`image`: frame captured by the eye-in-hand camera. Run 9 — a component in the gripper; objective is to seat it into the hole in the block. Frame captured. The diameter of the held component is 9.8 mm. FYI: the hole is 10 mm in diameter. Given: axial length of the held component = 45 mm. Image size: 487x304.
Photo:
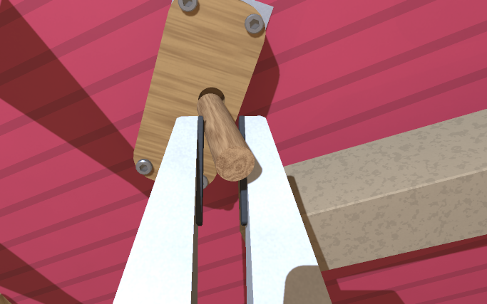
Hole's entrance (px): (211, 100)
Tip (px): (210, 106)
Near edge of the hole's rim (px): (212, 87)
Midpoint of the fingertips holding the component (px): (221, 118)
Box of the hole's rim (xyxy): [198, 87, 224, 112]
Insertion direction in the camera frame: [0.00, -0.39, 0.92]
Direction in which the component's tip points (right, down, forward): [-0.17, -0.38, 0.91]
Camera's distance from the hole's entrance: 13.1 cm
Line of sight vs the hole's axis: 18 deg
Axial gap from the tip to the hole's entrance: 4.4 mm
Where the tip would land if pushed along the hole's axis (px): (210, 102)
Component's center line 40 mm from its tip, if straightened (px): (205, 155)
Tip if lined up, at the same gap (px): (211, 103)
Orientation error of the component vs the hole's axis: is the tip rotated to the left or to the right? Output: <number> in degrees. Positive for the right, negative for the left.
-10
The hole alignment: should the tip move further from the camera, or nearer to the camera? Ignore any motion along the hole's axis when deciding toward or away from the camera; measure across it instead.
Nearer
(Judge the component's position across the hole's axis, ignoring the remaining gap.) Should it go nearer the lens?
Yes
